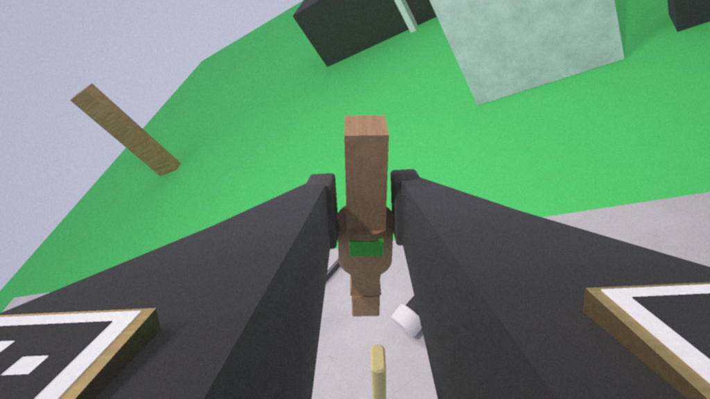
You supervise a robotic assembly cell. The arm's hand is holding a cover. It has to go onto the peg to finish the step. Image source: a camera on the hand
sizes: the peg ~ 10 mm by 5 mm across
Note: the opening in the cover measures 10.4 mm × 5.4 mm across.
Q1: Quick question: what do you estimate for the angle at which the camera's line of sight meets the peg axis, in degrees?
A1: 27
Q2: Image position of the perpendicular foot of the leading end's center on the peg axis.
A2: (377, 346)
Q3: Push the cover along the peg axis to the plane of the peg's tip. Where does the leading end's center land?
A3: (365, 312)
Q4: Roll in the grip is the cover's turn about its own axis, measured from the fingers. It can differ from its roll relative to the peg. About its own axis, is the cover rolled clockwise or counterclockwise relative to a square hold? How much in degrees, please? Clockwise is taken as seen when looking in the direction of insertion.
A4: 0°
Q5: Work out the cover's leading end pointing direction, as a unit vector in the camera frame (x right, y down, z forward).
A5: [0.01, 0.85, 0.53]
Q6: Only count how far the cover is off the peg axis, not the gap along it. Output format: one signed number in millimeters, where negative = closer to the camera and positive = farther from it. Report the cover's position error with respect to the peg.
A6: 17.6
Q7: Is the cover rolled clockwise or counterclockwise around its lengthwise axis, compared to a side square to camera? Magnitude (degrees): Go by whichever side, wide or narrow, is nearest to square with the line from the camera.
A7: 2° counterclockwise
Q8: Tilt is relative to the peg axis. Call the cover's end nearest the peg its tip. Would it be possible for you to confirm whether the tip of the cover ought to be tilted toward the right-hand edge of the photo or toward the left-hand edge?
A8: It ought to be tilted toward the right-hand edge.
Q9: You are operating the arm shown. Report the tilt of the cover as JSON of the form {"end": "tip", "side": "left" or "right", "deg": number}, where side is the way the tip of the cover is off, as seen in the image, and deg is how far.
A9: {"end": "tip", "side": "left", "deg": 2}
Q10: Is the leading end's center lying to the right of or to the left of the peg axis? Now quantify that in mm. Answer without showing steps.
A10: 3.6 mm left
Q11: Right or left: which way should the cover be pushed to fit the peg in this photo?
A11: It should be pushed to the right.
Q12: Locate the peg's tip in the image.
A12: (378, 357)
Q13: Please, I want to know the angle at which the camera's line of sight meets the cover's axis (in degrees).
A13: 44
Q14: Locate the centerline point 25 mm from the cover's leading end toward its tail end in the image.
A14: (365, 245)
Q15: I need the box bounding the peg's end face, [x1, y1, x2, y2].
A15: [372, 345, 383, 369]
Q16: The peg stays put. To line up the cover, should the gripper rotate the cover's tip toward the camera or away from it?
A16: Rotate the tip 10° away from the camera.
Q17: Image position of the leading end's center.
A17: (365, 301)
